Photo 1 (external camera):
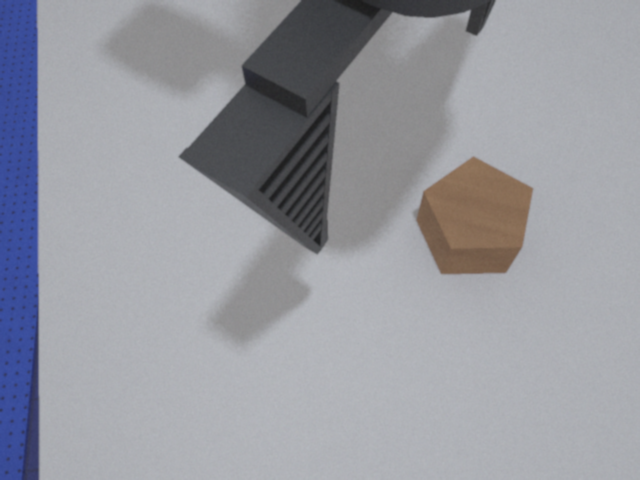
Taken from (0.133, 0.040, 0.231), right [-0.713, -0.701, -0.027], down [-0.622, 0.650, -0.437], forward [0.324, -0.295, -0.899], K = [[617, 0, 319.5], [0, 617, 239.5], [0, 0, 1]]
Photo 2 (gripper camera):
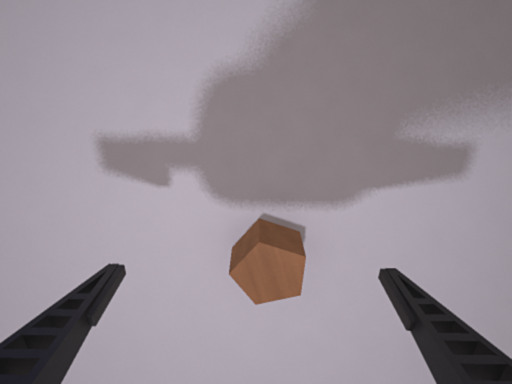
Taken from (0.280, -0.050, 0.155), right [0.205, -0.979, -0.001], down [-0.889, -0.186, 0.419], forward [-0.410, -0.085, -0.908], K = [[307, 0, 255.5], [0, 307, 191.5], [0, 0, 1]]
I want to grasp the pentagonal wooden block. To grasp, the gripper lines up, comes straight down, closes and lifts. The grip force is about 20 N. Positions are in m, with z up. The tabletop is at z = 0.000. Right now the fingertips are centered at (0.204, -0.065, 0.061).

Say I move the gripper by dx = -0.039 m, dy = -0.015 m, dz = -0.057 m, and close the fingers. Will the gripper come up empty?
No

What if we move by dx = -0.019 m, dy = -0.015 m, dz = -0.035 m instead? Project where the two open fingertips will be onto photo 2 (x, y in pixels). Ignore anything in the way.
(180, 259) and (368, 262)
